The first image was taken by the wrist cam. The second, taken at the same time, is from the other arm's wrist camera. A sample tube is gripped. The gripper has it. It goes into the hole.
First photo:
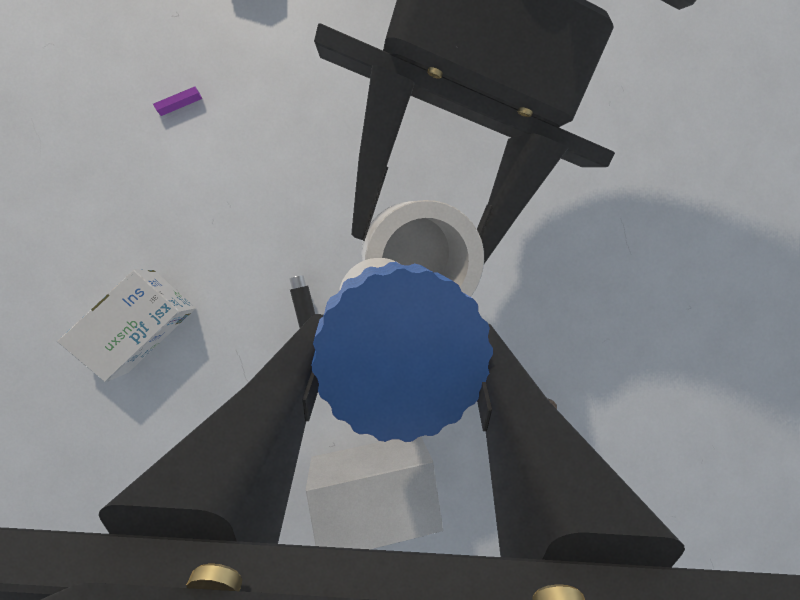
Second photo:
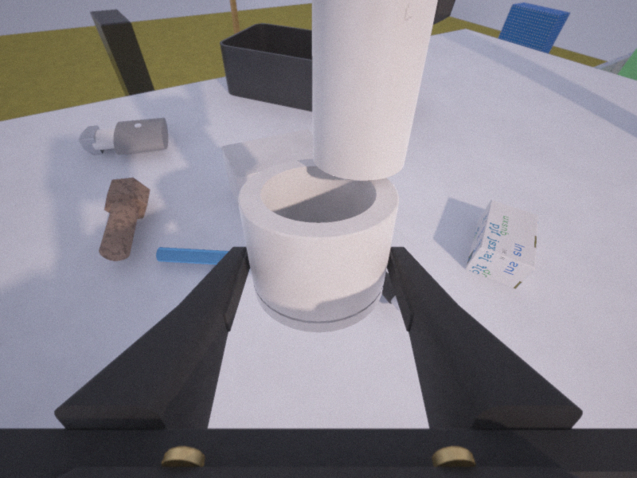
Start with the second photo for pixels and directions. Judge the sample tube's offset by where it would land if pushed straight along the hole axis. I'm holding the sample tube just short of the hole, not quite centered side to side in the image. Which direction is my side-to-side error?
Rightward.

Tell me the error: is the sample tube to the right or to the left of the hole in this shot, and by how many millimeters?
To the right, 11 millimeters

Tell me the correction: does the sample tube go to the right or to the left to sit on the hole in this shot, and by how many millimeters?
To the left, 11 millimeters

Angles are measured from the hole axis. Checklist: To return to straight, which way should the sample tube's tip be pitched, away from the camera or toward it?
The tip should be pitched 2° toward the camera.

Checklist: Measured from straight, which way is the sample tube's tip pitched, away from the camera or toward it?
The tip is pitched 2° away from the camera.

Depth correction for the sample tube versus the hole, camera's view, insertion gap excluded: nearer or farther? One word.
nearer
